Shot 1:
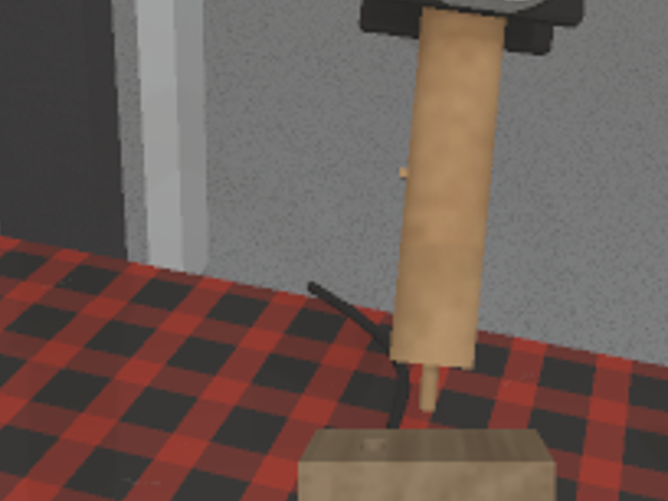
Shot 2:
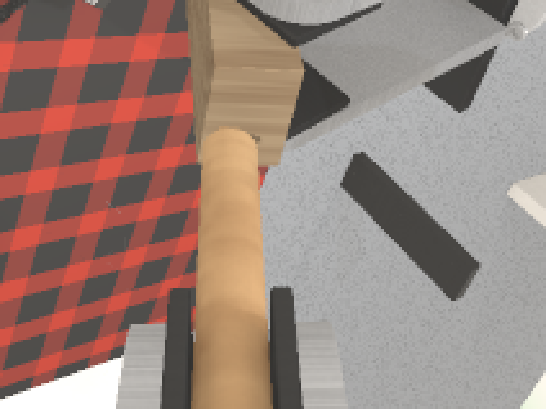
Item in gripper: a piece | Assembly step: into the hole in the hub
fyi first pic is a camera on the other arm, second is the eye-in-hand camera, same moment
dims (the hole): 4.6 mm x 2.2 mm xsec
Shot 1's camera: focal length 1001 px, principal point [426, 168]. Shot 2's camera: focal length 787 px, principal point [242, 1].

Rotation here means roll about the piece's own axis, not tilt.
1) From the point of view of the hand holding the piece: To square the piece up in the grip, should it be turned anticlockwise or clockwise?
anticlockwise
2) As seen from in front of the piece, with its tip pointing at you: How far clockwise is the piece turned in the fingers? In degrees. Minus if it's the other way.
-10
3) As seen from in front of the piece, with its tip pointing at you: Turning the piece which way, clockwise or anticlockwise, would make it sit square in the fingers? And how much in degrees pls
clockwise, 10°
